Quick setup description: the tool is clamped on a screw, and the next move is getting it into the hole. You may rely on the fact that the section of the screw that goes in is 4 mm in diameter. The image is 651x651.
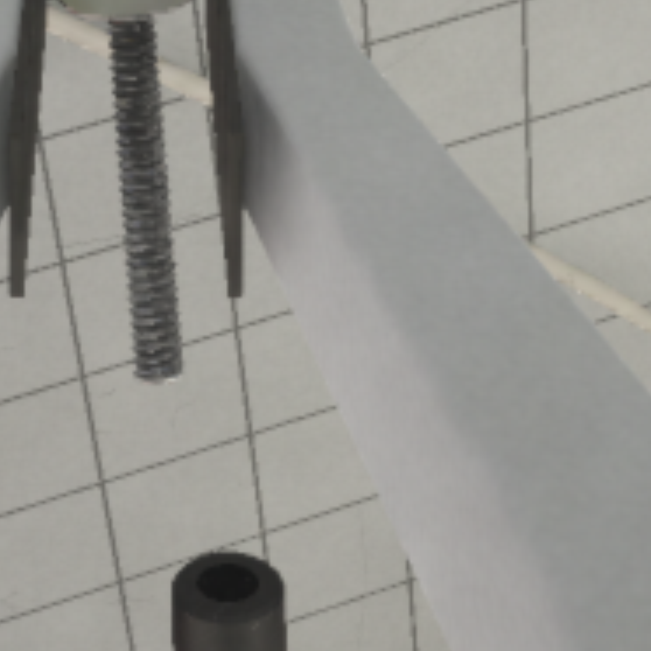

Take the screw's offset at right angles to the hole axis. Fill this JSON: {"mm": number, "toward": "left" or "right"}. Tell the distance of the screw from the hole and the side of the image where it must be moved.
{"mm": 4.7, "toward": "right"}

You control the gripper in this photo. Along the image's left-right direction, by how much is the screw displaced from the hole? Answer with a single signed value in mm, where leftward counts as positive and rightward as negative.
+4.7 mm

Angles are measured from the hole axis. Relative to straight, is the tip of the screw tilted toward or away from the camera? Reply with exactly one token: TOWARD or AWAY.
TOWARD

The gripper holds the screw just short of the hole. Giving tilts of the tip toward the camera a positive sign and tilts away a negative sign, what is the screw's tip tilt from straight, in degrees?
+10°

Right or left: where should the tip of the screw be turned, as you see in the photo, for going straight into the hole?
left

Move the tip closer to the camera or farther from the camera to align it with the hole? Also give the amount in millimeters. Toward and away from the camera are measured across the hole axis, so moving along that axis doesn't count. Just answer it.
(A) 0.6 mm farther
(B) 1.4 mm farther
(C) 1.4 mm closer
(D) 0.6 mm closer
C
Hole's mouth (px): (227, 582)
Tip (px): (159, 377)
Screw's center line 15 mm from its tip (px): (143, 175)
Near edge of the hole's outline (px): (228, 602)
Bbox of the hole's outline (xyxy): [196, 563, 258, 602]

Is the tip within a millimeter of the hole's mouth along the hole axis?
No
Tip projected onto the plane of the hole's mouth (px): (165, 572)
